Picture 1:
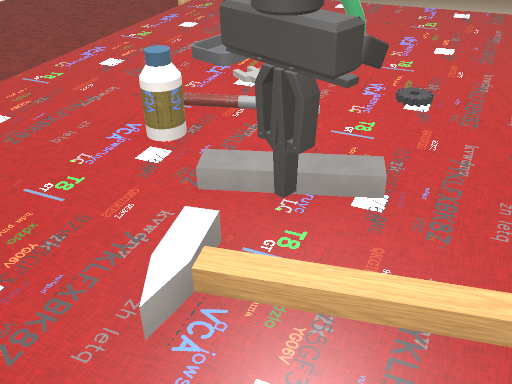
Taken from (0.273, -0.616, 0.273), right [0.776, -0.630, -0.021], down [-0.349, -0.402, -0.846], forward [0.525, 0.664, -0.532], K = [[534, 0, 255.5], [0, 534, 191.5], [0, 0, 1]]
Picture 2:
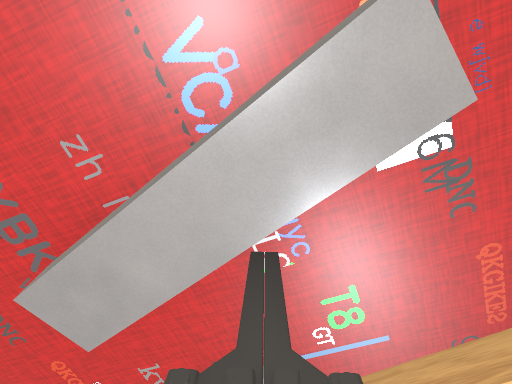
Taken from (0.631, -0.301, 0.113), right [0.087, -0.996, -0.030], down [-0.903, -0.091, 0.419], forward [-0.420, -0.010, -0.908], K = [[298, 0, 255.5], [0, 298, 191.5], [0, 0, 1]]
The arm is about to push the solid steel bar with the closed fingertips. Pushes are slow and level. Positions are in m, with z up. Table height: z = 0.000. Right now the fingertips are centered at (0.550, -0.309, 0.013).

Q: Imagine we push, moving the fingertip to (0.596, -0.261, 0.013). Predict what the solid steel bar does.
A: It slides, and turns clockwise by about 30° (seen from above).

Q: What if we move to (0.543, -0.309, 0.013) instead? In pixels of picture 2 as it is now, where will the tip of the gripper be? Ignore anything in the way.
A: (262, 281)

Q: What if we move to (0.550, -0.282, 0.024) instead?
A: (194, 281)

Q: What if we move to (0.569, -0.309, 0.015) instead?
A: (269, 233)

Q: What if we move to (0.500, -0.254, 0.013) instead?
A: (143, 339)

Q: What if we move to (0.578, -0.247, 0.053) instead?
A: (33, 260)
